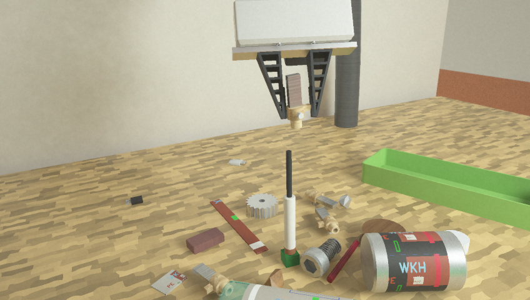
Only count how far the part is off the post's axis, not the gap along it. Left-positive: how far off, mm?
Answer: -8 mm

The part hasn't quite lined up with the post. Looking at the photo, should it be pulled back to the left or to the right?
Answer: It should be pulled back to the left.

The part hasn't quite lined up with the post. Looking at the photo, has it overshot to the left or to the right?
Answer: It has overshot to the right.

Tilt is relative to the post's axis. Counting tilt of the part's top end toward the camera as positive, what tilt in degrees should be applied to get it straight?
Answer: -6.0°

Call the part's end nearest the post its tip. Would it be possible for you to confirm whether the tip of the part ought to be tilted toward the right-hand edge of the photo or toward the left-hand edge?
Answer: It ought to be tilted toward the left-hand edge.

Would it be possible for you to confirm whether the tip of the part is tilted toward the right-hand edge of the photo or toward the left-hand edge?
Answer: It is tilted toward the right-hand edge.
